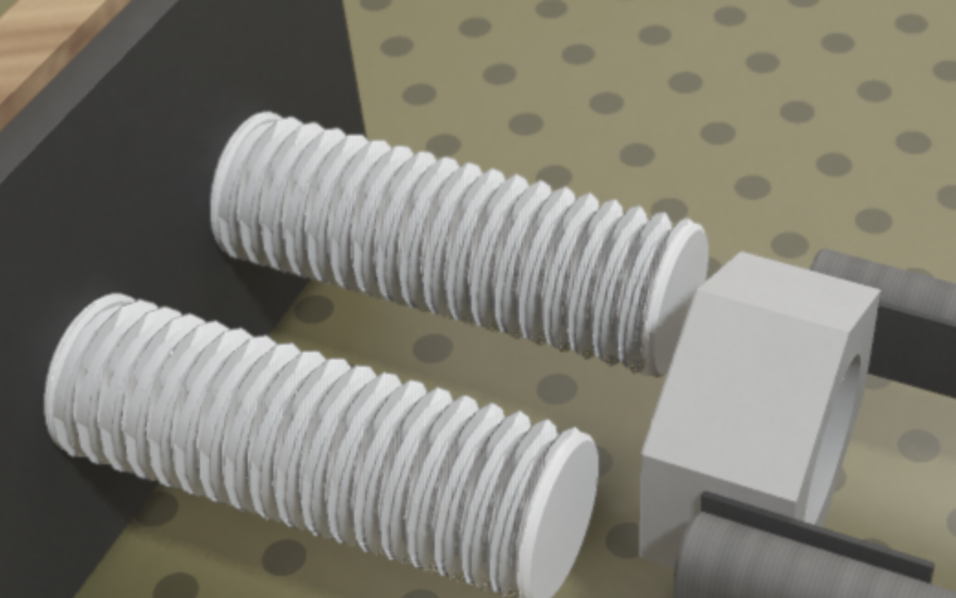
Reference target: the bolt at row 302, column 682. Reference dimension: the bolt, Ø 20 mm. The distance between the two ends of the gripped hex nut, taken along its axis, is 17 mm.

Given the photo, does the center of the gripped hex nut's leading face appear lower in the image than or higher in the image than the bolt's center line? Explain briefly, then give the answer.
Leading end at (689, 401), bolt at (682, 302)
Gap along the axis ≈ 6.6 mm
Pushed straight on, it lands at (636, 385)
Its miss has a component of 92.7 px toward the bottom of the picture
Scale that way ≈ 8.5 px/mm
Offset = 92.7 / 8.5 = 10.9 mm
Answer: lower

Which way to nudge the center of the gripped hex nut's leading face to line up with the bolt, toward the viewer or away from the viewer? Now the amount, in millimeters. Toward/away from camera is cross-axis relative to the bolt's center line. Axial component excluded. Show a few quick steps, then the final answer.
Leading end at (689, 401), bolt at (682, 302)
Gap along the axis ≈ 6.6 mm
Pushed straight on, it lands at (636, 385)
Its miss has a component of 21.8 px toward the viewer
Scale that way ≈ 2.19 px/mm
Offset = 21.8 / 2.19 = 10.0 mm
Answer: away, 10.0 mm

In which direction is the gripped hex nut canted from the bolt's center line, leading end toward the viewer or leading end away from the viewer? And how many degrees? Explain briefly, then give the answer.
If it were straight, the gripped hex nut would be seen about 77° from end-on
It's seen about 79° from end-on
Its rear end leans 79 - 77 = 2° away from the viewer, so its leading end points toward the viewer
Answer: toward, 2°
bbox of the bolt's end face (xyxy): [654, 229, 708, 374]
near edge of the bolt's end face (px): (663, 295)
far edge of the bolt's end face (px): (699, 308)
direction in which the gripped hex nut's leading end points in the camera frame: [-0.93, -0.26, 0.24]
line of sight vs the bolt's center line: 75°
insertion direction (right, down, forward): [-0.93, -0.25, 0.27]
